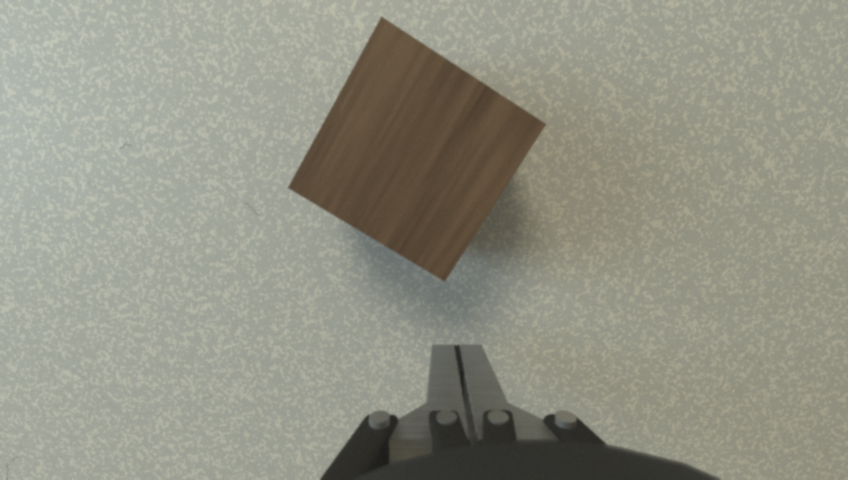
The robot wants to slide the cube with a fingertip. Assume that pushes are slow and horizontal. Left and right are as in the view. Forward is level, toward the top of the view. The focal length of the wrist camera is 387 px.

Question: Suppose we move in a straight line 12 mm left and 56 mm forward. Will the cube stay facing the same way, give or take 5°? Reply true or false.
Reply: true

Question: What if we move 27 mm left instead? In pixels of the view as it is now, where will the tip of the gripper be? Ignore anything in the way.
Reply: [375, 359]
